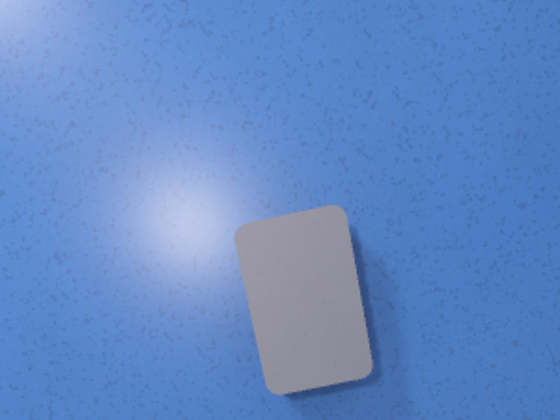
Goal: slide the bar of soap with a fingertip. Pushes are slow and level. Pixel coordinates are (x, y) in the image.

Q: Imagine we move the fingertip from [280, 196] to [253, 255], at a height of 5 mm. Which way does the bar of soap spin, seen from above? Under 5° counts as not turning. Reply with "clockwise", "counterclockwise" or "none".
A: counterclockwise
